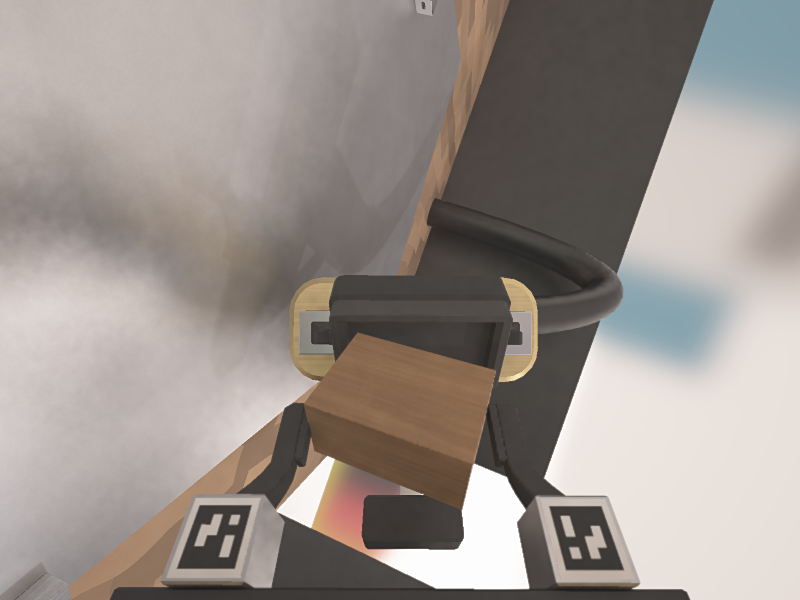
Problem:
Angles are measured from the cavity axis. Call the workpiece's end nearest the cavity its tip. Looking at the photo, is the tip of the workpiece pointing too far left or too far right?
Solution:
It's pointing too far right.
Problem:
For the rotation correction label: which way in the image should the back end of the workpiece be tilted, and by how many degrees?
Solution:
Right, 21°
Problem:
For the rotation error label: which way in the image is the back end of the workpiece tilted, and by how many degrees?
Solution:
Left, 21°
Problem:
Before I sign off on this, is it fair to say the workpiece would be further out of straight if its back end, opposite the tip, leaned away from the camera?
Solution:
No
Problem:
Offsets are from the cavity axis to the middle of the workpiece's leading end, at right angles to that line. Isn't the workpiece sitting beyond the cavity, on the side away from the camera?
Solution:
No
